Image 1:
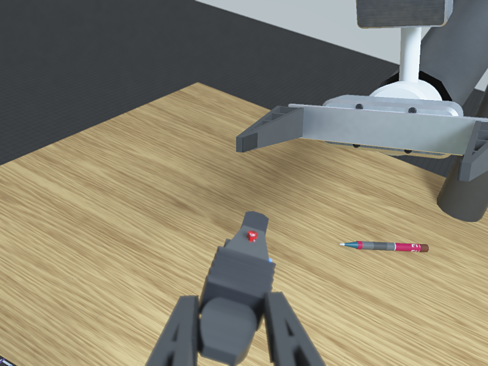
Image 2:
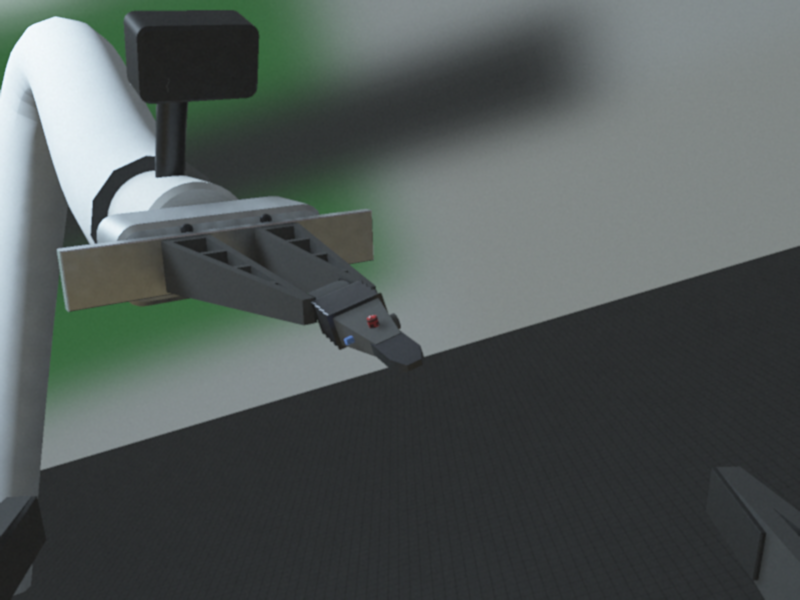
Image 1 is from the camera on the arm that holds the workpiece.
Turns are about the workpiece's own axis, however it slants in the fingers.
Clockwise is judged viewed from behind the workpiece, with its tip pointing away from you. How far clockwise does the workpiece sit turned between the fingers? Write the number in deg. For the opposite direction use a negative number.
16
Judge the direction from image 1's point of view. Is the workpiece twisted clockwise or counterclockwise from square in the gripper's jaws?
Clockwise
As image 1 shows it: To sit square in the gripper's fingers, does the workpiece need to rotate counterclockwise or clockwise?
Counterclockwise
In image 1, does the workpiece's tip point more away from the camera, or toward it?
Away
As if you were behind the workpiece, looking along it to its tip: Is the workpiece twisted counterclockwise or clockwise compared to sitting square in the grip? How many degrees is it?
16° clockwise
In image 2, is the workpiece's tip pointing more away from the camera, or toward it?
Toward
